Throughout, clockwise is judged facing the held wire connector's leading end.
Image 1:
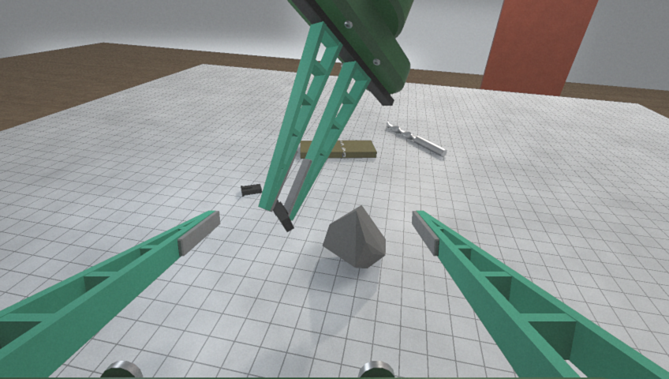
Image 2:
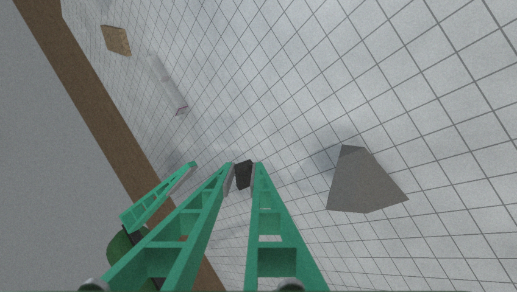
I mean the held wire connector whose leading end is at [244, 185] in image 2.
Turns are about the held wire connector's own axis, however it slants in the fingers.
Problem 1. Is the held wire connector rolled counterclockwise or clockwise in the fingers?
Clockwise
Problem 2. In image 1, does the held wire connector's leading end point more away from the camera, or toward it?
Toward
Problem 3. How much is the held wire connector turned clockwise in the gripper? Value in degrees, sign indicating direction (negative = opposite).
+30
